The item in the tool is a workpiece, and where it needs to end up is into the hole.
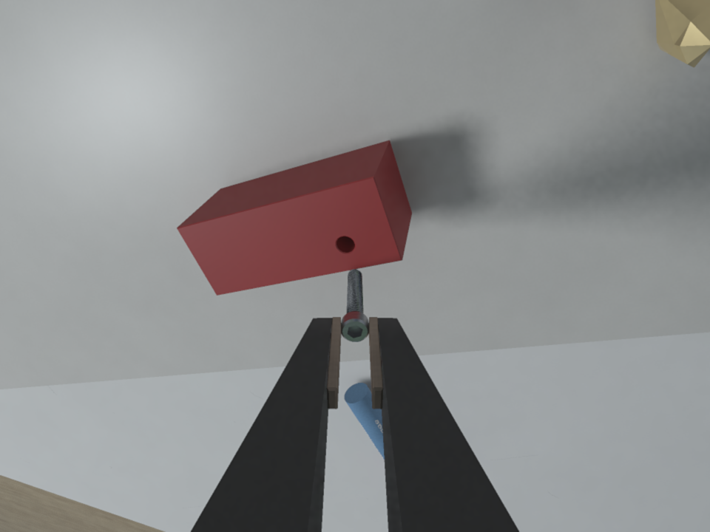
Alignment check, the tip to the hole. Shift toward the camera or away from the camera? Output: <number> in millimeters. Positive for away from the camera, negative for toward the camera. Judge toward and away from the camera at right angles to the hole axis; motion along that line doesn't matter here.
-9
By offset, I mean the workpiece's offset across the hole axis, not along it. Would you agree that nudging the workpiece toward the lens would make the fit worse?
No
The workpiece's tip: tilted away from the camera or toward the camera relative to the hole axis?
Away
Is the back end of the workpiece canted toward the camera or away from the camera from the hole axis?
Toward
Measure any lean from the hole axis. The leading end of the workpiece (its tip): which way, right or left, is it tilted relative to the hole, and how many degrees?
Left, 8.7°
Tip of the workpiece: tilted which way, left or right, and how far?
8.7° to the left
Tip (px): (354, 275)
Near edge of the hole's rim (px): (348, 237)
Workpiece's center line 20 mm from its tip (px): (354, 307)
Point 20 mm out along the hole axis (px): (330, 279)
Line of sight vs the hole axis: 33.0°
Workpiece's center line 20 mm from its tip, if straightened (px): (341, 312)
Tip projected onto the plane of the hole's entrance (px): (355, 274)
